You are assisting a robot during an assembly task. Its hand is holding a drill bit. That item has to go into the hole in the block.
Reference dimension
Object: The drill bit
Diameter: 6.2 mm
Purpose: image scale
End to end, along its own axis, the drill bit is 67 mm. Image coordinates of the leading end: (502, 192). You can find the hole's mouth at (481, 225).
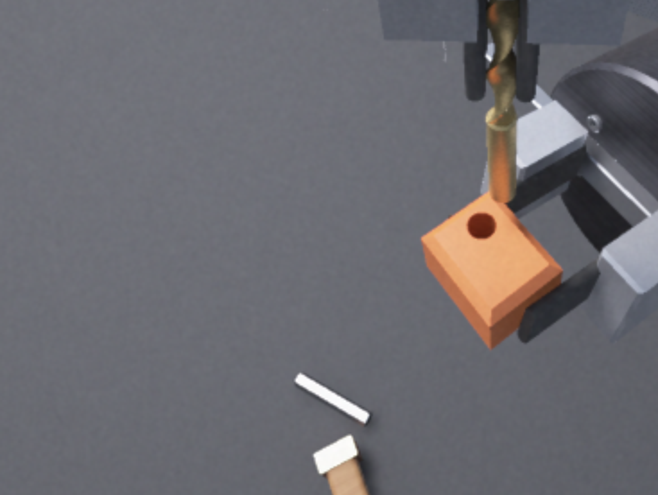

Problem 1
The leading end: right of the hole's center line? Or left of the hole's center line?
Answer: Right
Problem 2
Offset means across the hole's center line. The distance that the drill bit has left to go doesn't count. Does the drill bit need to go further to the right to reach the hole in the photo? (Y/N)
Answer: N
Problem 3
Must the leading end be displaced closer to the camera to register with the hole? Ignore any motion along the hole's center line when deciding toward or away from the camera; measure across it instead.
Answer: Yes
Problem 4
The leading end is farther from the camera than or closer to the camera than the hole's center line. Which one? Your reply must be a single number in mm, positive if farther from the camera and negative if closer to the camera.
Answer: 4.7
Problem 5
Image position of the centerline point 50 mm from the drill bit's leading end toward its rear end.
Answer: (501, 50)
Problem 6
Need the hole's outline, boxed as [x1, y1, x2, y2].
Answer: [466, 212, 496, 239]
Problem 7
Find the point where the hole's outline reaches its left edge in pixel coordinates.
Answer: (466, 226)
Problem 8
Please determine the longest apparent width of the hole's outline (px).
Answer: 30 px
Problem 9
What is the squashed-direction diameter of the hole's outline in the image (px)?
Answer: 27 px
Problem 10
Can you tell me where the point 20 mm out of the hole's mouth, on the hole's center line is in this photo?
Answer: (479, 183)
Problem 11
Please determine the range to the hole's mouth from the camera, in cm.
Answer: 16.7 cm
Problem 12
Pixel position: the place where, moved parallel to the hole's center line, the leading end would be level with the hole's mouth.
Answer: (502, 207)
